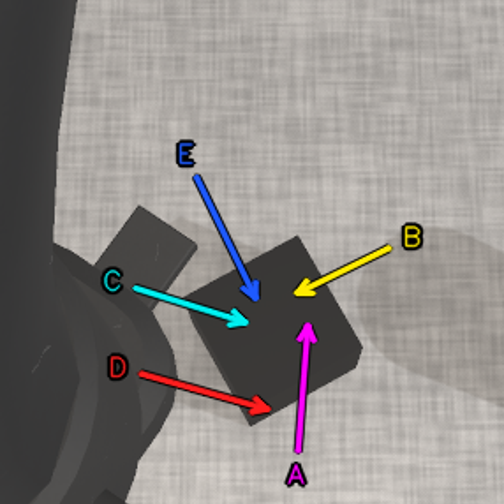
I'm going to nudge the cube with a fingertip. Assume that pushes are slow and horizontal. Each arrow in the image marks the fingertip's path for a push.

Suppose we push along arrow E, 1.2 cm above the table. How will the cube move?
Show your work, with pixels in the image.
The push goes from (196, 177) to (255, 297).
In the image, it goes mostly down.
The center of mass is at (273, 334).
The push's line passes through the center of mass.
Pushing down, through the center of mass, slides it with almost no turn.
Answer: It slides along with almost no turn.
